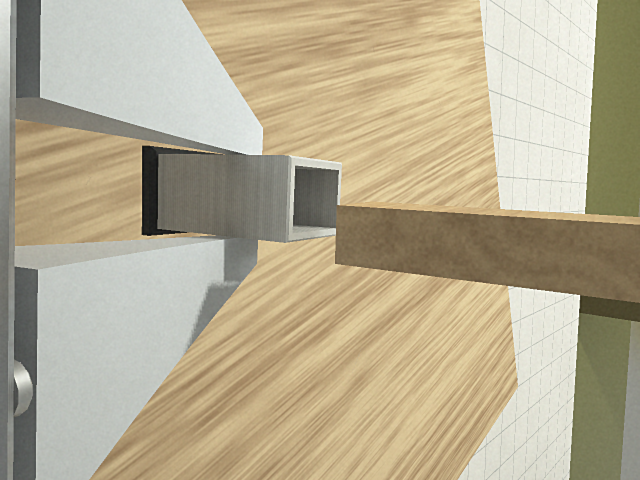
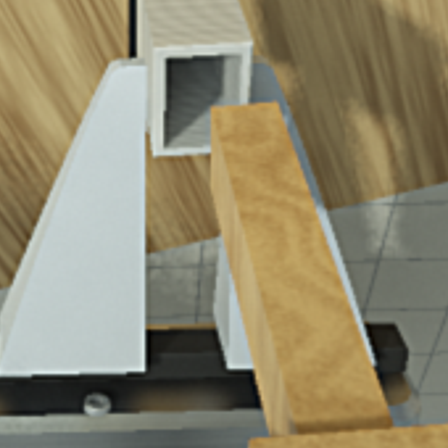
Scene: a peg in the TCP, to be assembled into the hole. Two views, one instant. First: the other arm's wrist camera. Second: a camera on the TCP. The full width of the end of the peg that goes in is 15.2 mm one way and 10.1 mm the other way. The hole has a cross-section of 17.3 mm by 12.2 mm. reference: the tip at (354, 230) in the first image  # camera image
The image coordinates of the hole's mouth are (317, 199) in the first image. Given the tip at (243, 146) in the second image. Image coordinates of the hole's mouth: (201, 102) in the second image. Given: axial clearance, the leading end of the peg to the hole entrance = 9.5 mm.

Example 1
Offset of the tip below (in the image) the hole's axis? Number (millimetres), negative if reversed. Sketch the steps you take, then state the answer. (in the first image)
Tip at (354, 230), hole at (317, 199)
Gap along the axis ≈ 9.5 mm
Pushed straight in, it lands at (310, 226)
Its miss has a component of 27.7 px toward the bottom of the picture
Scale that way ≈ 5.18 px/mm
Offset = 27.7 / 5.18 = 5.3 mm
Answer: 5.3

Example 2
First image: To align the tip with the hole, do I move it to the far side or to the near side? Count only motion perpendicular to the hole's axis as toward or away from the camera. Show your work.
The first image: tip at (354, 230), hole at (317, 199)
The second image: tip at (243, 146), hole at (201, 102)
Let g be the gap along the axis, d the offset away from the first image's camera, and s the offset downward in the first image
s ≈ 5.3 mm
In the first image it looks 7.2 mm out along the axis: 0.87 g + 0.49 d - 0.02 s = 7.2
In the second image it looks 8.1 mm out along the axis: 0.54 g - 0.8 d + 0.25 s = 8.1
Solving: g = 9.5 mm, d = -2.0 mm
Answer: Far side
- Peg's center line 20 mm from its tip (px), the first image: (465, 240)
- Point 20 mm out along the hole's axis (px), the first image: (416, 205)
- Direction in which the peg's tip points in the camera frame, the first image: [-0.87, -0.09, 0.48]
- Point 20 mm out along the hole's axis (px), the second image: (220, 174)
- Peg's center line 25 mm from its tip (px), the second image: (273, 247)
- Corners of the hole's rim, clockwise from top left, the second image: (164, 57), (242, 53), (237, 145), (163, 149)
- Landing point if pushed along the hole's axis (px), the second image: (233, 113)
